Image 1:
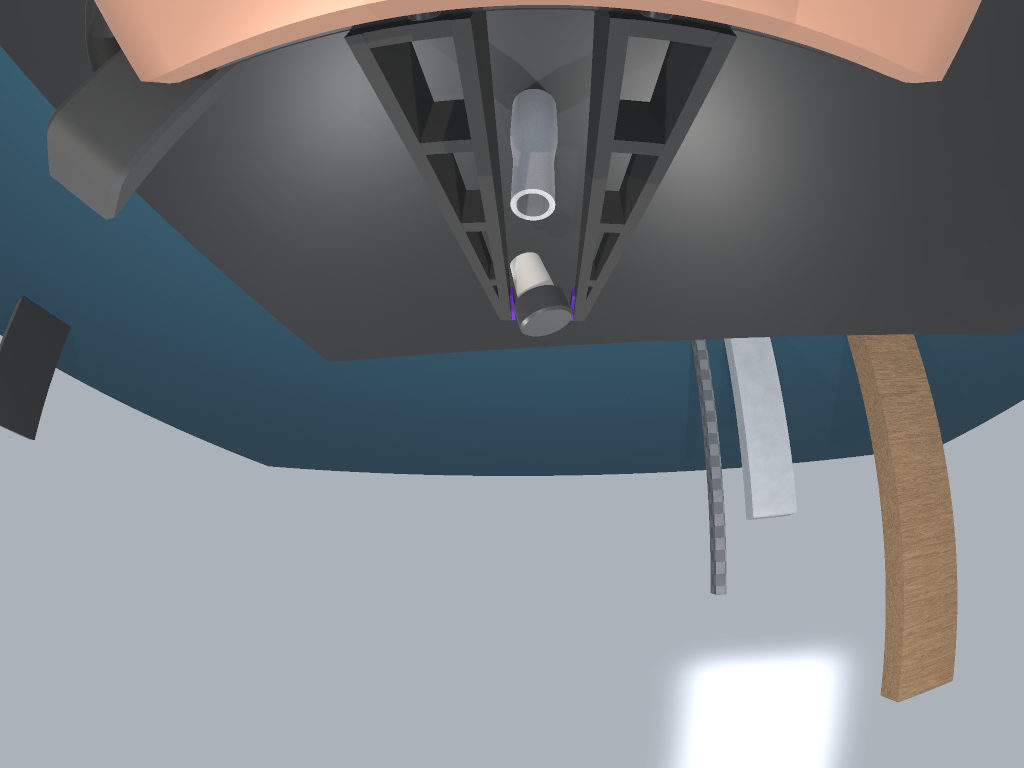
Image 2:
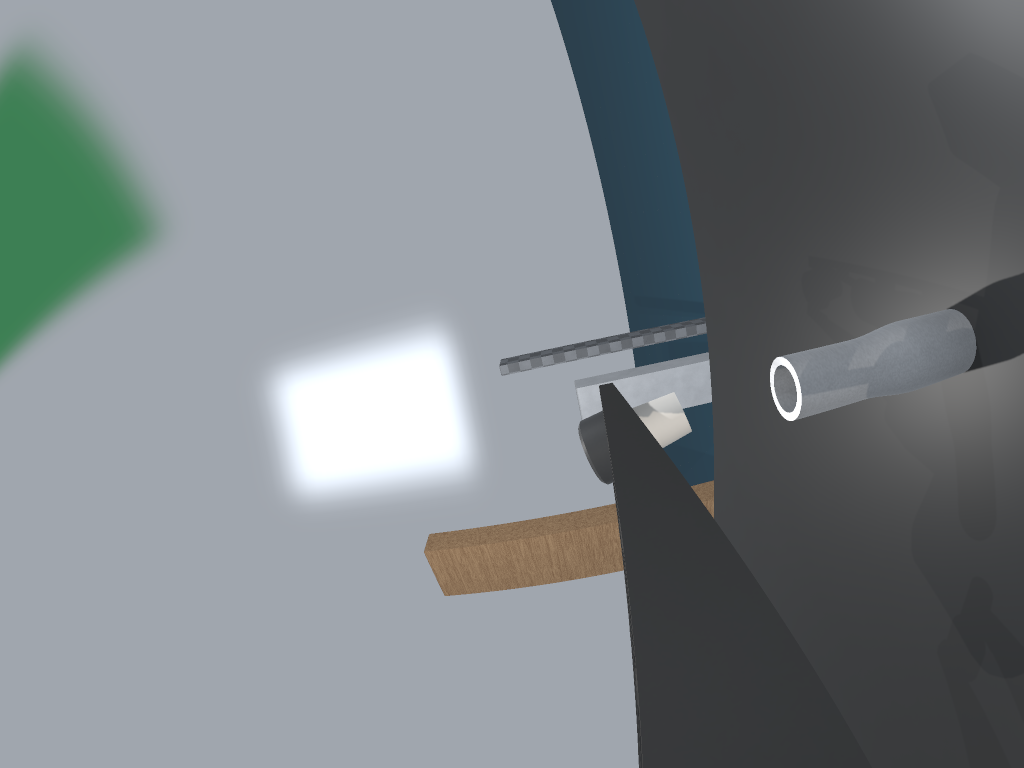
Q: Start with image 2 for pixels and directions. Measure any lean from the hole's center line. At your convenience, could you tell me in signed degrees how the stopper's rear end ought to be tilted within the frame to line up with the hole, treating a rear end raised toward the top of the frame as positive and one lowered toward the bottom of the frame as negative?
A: +13°
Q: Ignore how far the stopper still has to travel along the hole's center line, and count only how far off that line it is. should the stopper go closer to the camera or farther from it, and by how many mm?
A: farther from the camera, 3.5 mm
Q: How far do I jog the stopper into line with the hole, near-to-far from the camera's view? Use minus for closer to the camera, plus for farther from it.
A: +3.5 mm
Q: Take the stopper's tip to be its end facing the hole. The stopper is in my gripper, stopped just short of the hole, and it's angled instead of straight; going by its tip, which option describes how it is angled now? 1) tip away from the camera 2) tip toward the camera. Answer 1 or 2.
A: 2
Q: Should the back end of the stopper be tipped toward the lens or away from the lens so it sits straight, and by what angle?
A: Toward the lens, 13°
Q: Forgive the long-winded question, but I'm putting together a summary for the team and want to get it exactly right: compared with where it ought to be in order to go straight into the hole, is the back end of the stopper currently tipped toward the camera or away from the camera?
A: Away
